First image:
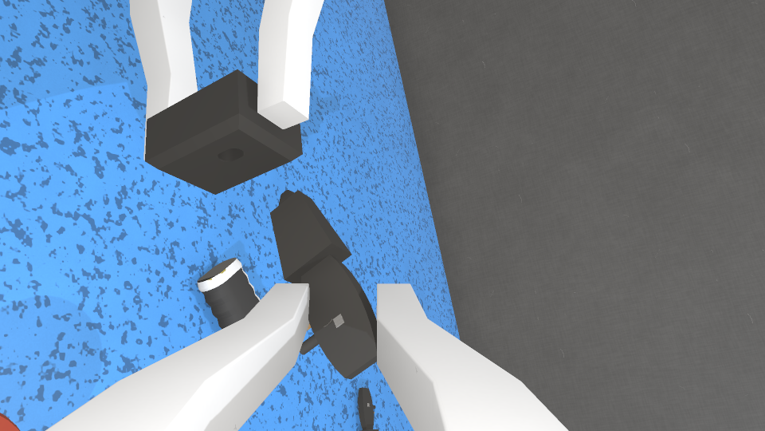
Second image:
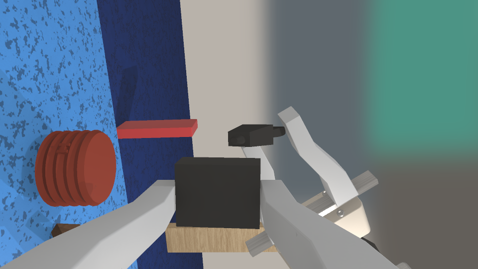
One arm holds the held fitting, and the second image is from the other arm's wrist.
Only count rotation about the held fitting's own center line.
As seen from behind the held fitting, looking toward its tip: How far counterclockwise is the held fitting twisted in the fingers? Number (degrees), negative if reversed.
32
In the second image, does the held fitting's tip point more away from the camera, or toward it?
Toward
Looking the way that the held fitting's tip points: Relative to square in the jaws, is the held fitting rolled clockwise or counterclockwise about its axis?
Counterclockwise
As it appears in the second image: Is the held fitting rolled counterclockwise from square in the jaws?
No
